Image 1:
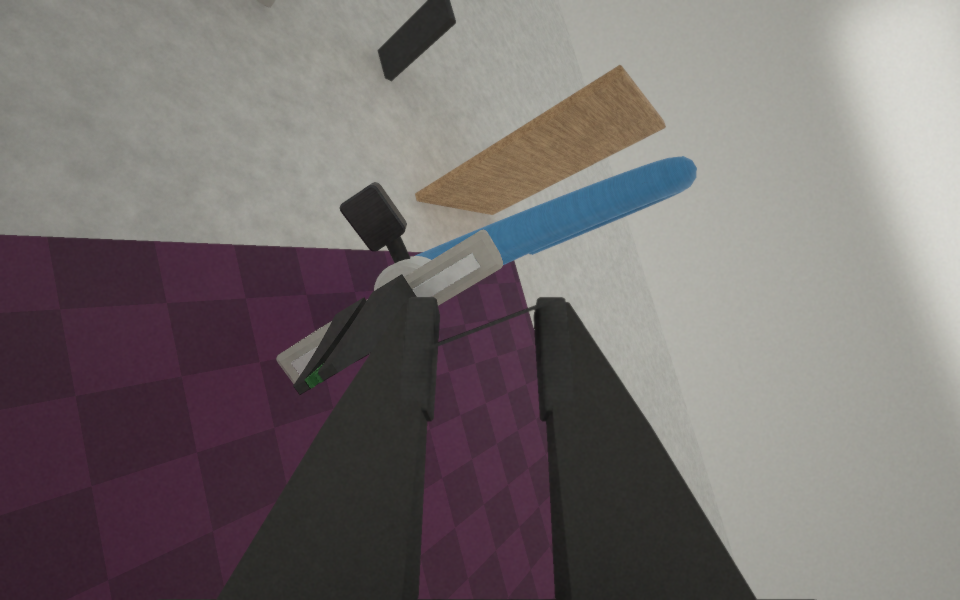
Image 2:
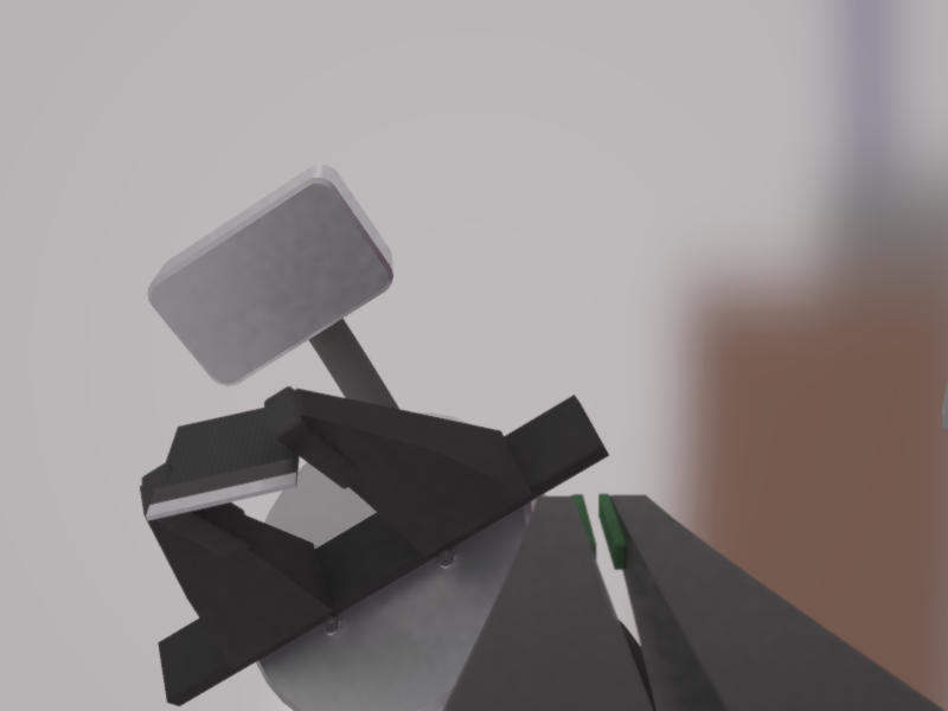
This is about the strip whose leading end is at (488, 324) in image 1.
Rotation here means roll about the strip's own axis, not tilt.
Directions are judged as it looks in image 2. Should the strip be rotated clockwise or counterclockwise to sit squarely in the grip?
counterclockwise

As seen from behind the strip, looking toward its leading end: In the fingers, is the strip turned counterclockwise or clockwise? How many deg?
21° counterclockwise

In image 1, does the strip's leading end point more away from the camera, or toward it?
away
